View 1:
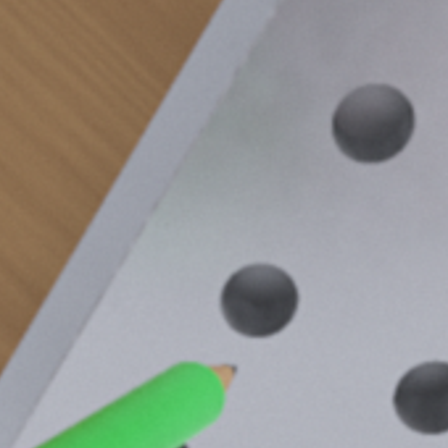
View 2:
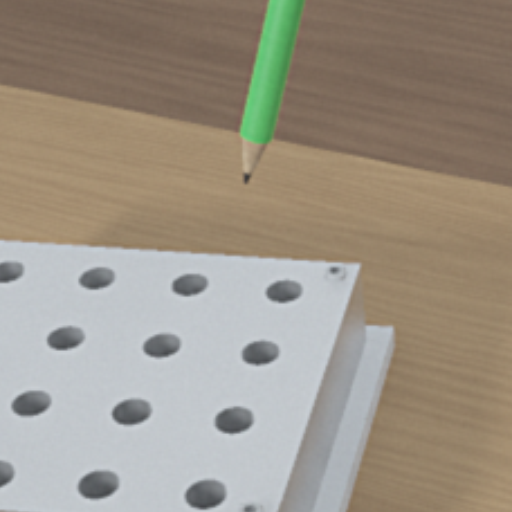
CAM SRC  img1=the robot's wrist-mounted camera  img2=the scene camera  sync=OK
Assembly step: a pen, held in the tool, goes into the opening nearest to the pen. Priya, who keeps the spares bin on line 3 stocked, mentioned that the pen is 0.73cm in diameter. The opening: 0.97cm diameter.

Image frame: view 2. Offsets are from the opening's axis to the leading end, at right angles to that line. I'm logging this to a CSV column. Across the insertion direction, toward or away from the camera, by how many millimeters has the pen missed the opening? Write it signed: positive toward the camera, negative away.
3.5
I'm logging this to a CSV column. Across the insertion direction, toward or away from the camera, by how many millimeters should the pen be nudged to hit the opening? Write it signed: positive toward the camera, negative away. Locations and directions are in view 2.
-3.5
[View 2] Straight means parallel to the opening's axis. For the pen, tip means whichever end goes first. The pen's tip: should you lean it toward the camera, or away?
away
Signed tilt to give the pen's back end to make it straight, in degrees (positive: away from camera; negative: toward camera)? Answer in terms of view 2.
-5°
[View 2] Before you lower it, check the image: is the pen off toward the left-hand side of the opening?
No
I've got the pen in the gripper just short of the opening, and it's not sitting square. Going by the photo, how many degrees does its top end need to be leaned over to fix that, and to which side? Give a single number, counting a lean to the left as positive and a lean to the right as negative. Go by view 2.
18°
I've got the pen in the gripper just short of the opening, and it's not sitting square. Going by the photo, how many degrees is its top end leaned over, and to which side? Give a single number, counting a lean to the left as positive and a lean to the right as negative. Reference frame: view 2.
-18°
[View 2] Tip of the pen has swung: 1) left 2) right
1
